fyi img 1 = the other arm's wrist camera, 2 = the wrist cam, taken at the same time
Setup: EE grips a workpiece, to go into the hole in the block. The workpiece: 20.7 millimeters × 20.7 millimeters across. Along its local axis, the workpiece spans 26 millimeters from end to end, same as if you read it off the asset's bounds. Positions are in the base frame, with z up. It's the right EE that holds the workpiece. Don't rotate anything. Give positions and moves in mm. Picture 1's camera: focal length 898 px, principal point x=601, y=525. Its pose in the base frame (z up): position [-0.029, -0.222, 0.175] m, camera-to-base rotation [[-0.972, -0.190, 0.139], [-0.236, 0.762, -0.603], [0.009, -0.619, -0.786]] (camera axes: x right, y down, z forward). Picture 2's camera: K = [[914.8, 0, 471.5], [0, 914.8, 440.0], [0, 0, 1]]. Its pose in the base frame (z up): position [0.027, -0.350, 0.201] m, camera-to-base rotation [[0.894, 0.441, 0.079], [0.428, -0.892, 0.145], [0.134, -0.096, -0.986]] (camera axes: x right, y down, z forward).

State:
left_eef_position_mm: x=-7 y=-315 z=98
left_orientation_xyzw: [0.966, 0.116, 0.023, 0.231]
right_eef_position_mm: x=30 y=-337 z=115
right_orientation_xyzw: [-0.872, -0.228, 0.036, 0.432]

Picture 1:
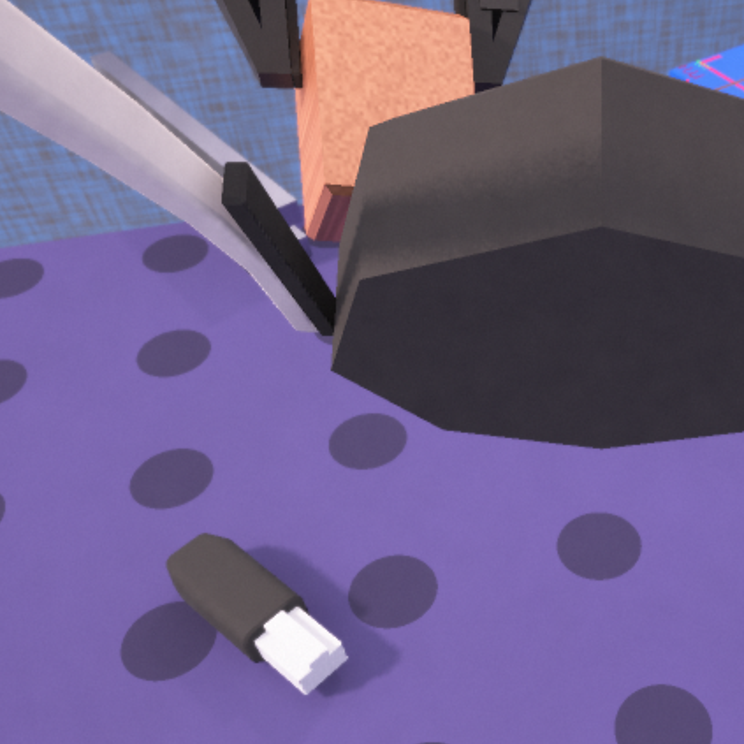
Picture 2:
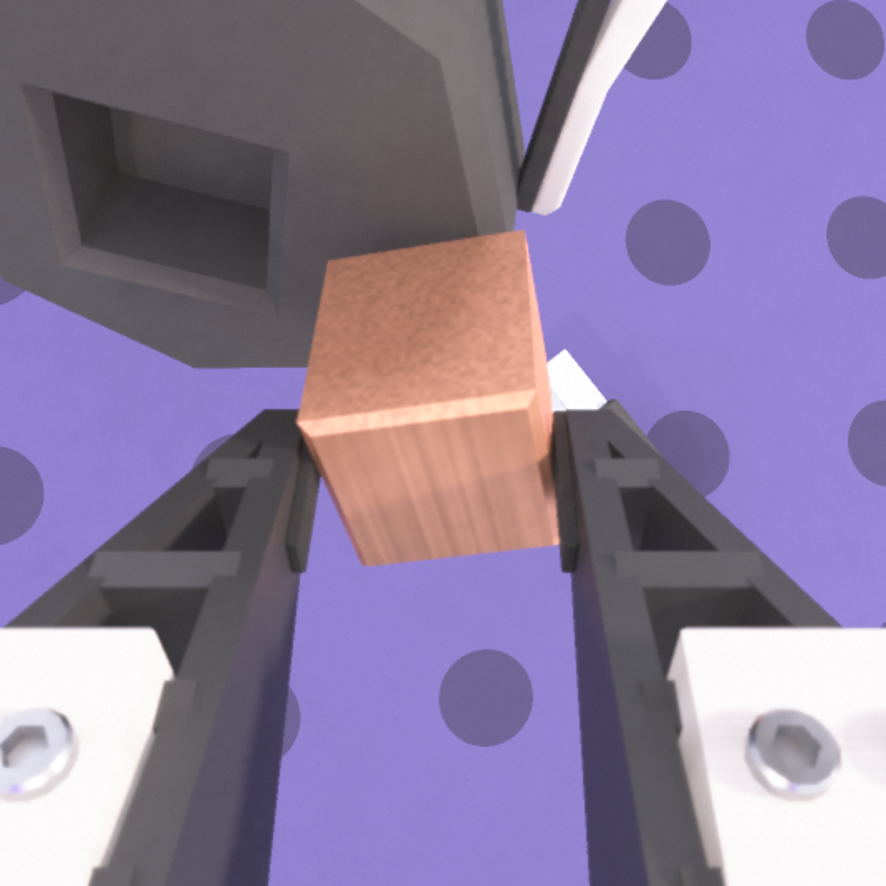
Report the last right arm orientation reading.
[-0.872, -0.228, 0.036, 0.432]

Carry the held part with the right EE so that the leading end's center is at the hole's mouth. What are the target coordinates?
x=-2 y=-341 z=114
